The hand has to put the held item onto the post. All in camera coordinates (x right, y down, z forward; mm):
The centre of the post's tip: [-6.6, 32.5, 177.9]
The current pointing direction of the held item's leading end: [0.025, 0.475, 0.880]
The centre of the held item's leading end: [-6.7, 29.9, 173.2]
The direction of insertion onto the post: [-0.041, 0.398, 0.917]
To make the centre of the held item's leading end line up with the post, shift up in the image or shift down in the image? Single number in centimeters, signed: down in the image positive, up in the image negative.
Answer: 0.05
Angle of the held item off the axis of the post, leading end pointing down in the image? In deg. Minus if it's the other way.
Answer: 5
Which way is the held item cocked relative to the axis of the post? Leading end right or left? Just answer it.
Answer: Right
